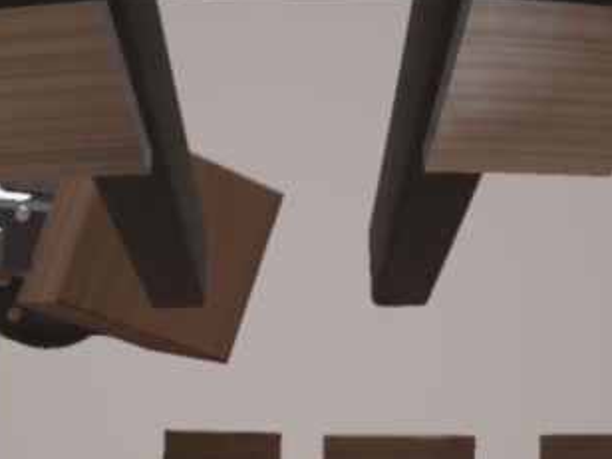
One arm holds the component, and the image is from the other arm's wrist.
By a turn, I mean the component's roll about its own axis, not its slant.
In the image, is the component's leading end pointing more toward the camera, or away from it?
toward
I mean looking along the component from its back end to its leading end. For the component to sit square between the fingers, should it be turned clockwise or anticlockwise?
clockwise
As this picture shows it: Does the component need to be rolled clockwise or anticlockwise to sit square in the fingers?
anticlockwise
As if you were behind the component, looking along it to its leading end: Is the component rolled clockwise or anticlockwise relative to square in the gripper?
anticlockwise
